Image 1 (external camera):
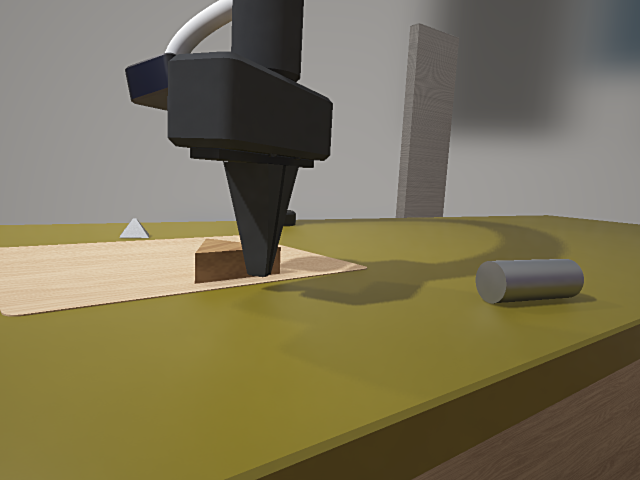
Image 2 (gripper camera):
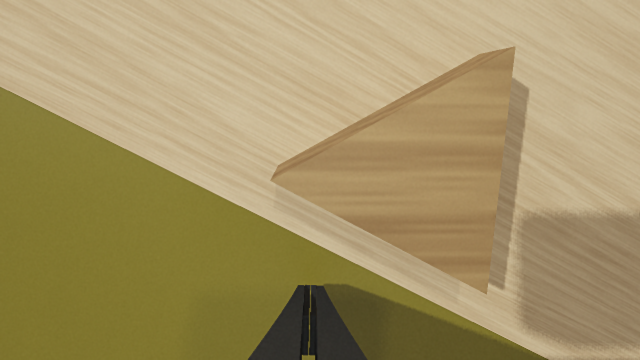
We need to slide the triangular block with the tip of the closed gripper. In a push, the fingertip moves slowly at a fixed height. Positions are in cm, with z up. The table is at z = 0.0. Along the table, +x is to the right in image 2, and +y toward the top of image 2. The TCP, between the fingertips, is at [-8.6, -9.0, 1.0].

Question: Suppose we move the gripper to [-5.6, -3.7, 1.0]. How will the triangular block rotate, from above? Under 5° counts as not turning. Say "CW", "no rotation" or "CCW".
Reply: CW

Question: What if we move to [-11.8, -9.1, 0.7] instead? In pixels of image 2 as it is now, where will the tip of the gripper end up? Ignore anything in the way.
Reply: [215, 301]

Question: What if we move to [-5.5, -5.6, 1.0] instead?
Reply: [409, 203]
